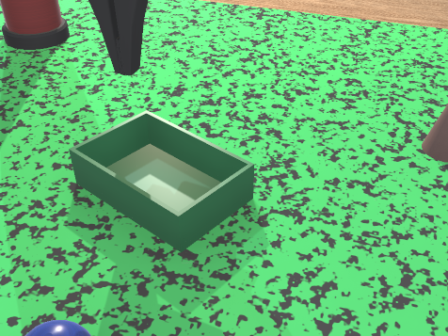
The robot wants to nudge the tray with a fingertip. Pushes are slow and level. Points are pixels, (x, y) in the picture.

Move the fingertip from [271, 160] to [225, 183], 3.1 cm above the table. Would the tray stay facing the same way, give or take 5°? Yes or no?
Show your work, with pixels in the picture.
In the picture, it goes mostly left.
The center of mass is at [162, 179]. Projected to the push's height, it's at [161, 164].
The push's line passes below the center of mass.
Pushing left, below the center of mass, turns it clockwise.
Answer: No
